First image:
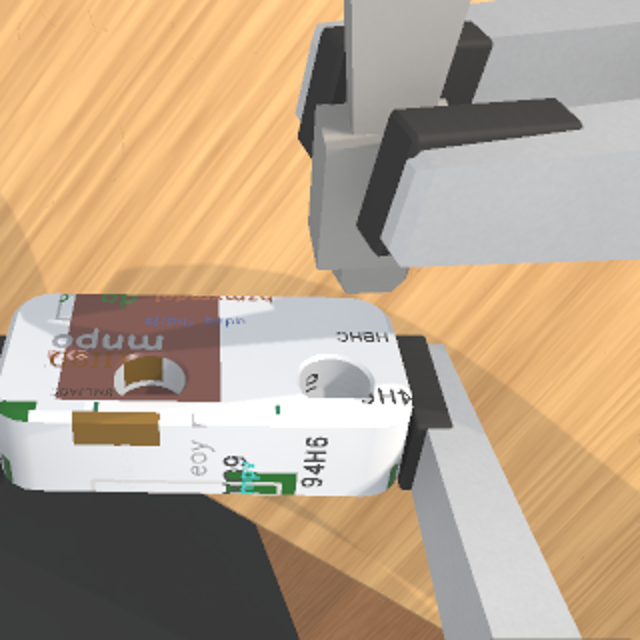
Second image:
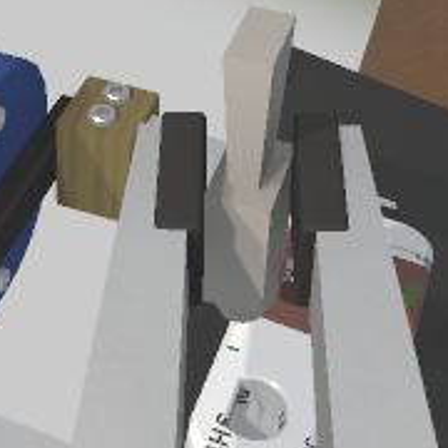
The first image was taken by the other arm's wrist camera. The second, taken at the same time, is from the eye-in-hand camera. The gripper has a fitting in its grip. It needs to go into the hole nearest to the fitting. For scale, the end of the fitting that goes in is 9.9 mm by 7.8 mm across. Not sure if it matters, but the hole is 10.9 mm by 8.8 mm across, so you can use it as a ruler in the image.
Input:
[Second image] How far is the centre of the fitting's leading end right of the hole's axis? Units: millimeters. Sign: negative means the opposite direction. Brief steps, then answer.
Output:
Leading end at (241, 305), hole at (254, 406)
Gap along the axis ≈ 22.4 mm
Pushed straight in, it lands at (219, 400)
Its miss has a component of 35.5 px left
Scale that way ≈ 6.42 px/mm
Offset = 35.5 / 6.42 = 5.5 mm
=> -5.5

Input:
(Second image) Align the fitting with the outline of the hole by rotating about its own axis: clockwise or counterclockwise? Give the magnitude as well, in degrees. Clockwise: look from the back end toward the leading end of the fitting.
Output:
2° clockwise

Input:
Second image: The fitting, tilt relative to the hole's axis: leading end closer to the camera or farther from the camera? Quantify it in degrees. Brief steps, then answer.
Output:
If it were straight, the fitting would be seen about 41° from end-on
It's seen about 45° from end-on
Its back end leans 45 - 41 = 4° farther from the camera, so its leading end points closer to the camera
=> 4° closer

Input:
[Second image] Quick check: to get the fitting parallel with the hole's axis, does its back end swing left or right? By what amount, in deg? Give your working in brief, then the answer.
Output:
Leading end at (241, 305)
30 mm back along its center line: (253, 138)
If it were straight, that would be at (277, 151)
The difference has a component of 26.4 px left
At about 7.65 px/mm, that's 26.4 / 7.65 = 3.5 mm
Its back end leans asin(3.5 / 30) = 7° that way, so its leading end points right
=> 7° right
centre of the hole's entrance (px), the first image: (335, 380)
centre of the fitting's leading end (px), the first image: (366, 282)
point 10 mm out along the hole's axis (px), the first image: (342, 329)
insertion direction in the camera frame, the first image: [0.00, 0.82, 0.57]
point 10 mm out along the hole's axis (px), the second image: (264, 366)
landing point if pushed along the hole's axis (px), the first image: (347, 405)

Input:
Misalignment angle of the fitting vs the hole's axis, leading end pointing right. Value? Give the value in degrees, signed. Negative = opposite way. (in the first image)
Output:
1
